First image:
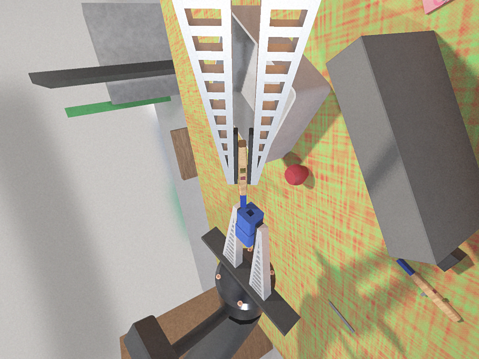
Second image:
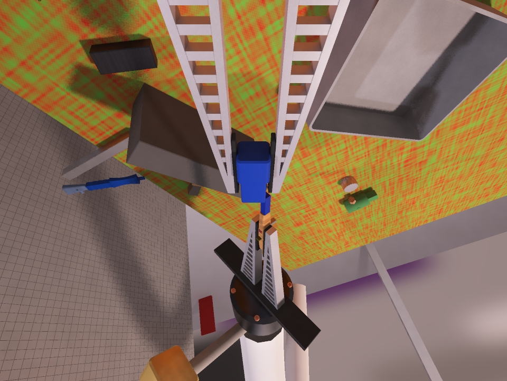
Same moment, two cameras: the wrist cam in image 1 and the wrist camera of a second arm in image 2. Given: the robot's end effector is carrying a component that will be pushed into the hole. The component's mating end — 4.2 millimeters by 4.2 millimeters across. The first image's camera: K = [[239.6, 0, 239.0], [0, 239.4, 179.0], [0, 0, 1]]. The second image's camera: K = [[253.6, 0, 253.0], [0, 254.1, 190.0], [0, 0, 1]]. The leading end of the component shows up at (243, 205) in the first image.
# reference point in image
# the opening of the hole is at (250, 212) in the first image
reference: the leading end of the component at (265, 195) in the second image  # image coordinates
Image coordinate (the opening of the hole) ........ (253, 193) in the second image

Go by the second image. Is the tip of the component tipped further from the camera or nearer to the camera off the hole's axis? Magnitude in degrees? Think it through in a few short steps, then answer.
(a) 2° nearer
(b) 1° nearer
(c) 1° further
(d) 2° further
Tip at (265, 195)
30 mm back along its center line: (264, 225)
If it were straight, that would be at (264, 224)
The difference has a component of 1.5 px nearer to the camera
At about 1.25 px/mm, that's 1.5 / 1.25 = 1.2 mm
Its tail end leans asin(1.2 / 30) = 2° that way, so its tip points further from the camera
Answer: d

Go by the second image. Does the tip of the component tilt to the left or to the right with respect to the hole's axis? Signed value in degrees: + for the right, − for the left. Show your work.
Tip at (265, 195)
30 mm back along its center line: (264, 225)
If it were straight, that would be at (264, 224)
The difference has a component of 0.4 px to the right
At about 1.48 px/mm, that's 0.4 / 1.48 = 0.3 mm
Its tail end leans asin(0.3 / 30) = 1° that way, so its tip points to the left
Answer: -1

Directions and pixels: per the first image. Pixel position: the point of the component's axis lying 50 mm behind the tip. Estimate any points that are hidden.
(242, 152)

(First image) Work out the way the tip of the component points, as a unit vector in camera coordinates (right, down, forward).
[0.02, 0.65, 0.76]

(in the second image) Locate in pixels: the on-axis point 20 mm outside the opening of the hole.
(253, 213)

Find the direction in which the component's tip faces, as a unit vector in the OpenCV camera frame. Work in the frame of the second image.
[-0.01, -0.69, -0.72]

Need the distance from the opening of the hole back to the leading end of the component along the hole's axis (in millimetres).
1.3 mm

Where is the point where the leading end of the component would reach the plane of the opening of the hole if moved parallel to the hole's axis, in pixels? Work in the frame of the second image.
(265, 193)

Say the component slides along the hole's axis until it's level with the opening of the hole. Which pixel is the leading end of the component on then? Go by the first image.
(243, 206)

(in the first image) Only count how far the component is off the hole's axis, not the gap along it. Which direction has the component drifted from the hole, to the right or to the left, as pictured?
It has drifted to the left.

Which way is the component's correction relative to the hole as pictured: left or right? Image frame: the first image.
Right
